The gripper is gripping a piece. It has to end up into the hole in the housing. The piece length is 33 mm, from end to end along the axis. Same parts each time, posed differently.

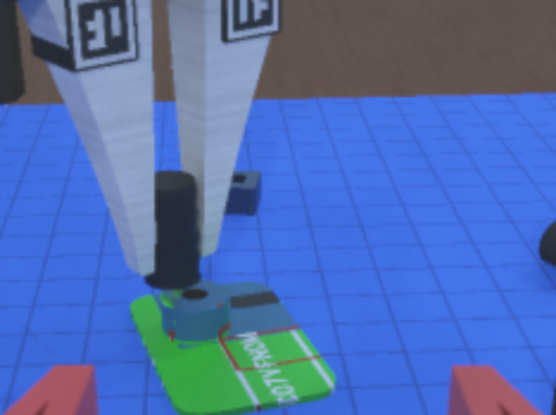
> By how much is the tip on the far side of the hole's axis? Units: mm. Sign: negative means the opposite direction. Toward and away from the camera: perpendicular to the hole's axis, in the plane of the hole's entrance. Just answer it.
-3.1

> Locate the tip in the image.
(173, 297)

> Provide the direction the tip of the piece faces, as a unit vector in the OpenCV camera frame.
[0.00, 0.87, 0.49]

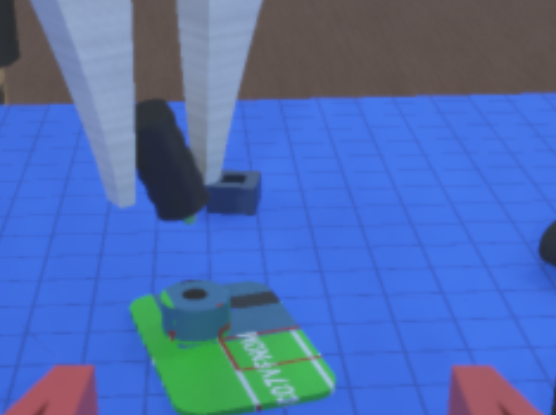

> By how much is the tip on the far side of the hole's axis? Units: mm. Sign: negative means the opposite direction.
2.9

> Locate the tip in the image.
(191, 220)

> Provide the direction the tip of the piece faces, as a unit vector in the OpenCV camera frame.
[0.32, 0.71, 0.62]

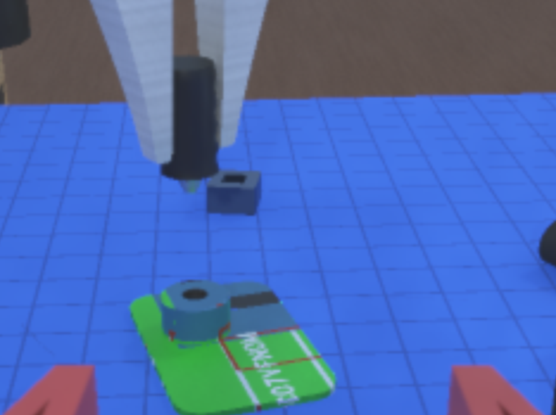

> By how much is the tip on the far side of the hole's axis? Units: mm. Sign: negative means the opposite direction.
0.0

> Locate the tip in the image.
(190, 191)

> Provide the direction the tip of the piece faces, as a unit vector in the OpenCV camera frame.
[0.00, 0.87, 0.49]

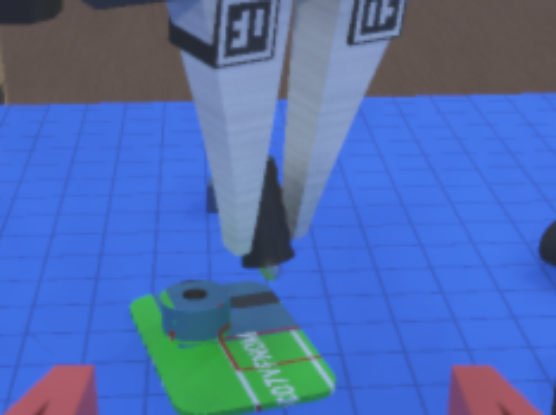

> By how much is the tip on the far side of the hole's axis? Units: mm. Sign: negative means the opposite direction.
6.1

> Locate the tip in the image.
(272, 279)

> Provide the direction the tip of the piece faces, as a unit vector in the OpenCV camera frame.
[0.20, 0.92, 0.33]

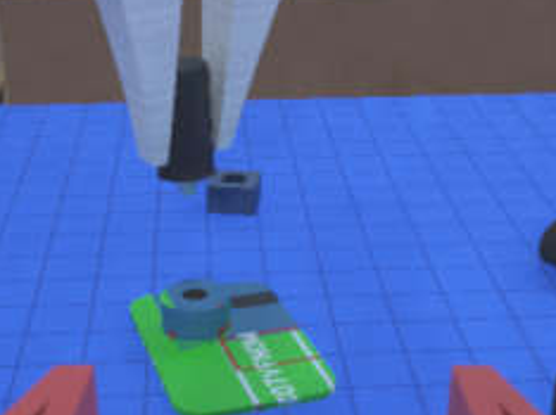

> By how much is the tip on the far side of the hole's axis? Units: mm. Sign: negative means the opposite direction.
-1.5

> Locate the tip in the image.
(187, 193)

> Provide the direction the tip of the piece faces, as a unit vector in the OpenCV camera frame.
[0.03, 0.88, 0.47]

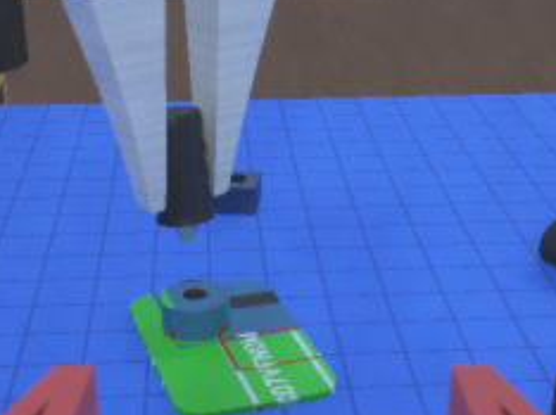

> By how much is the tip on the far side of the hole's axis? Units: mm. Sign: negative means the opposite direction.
-4.7

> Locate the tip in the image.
(187, 239)

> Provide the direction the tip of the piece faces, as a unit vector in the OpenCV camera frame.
[0.09, 0.92, 0.39]

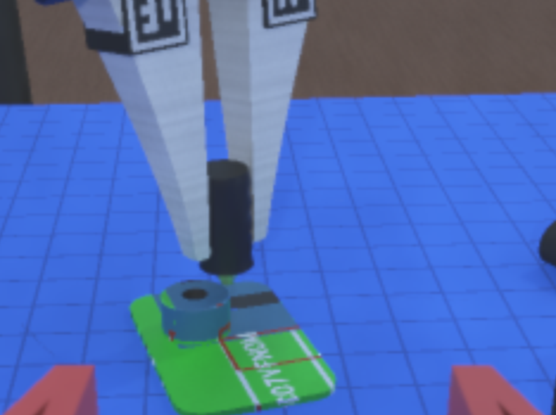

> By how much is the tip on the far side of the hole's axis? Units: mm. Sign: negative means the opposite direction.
6.2

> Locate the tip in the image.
(227, 282)

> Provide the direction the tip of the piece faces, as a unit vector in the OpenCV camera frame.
[0.02, 0.86, 0.50]

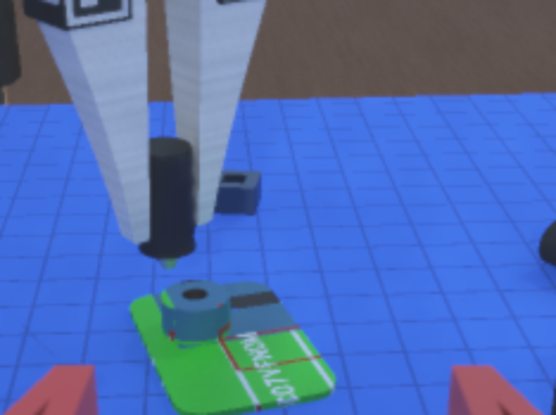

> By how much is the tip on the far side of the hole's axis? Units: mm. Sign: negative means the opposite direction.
-3.4

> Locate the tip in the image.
(168, 266)

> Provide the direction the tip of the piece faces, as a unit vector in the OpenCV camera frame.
[-0.01, 0.87, 0.50]
